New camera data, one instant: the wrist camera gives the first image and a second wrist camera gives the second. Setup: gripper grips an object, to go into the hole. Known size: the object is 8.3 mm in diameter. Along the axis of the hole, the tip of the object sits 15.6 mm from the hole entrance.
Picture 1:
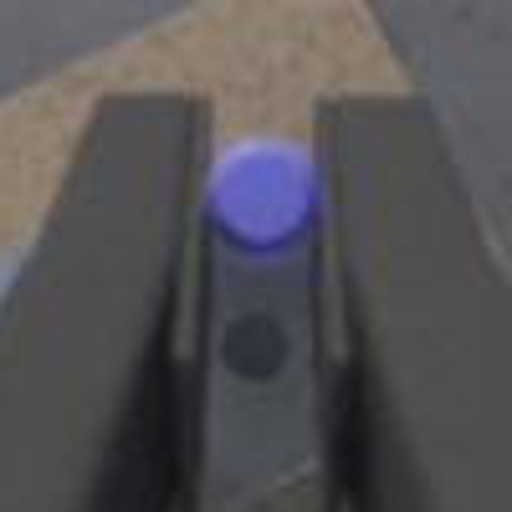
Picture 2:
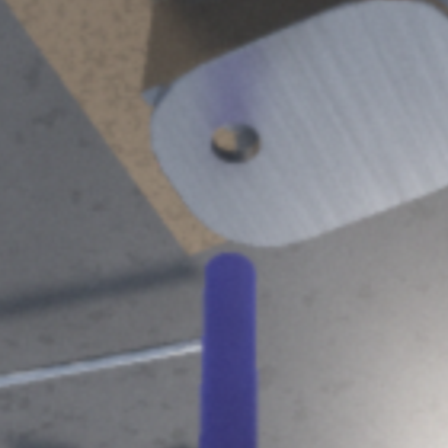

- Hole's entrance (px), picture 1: [254, 349]
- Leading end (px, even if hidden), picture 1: [261, 231]
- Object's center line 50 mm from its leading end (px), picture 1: [261, 210]
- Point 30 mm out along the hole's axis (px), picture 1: [253, 358]
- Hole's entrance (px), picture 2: [235, 143]
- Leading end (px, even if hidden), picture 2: [230, 267]
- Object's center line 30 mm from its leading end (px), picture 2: [228, 407]
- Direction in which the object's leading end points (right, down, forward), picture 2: [-0.01, -0.69, 0.73]
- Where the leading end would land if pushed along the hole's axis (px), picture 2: [230, 207]
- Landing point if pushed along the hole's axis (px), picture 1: [261, 236]
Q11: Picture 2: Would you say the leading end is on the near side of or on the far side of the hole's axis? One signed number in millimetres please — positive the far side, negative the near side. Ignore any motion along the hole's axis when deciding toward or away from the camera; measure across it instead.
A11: +13.8
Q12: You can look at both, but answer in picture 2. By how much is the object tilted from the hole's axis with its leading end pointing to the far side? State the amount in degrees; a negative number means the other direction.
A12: 0
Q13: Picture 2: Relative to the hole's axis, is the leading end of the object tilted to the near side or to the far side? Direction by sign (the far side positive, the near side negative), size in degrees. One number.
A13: 0
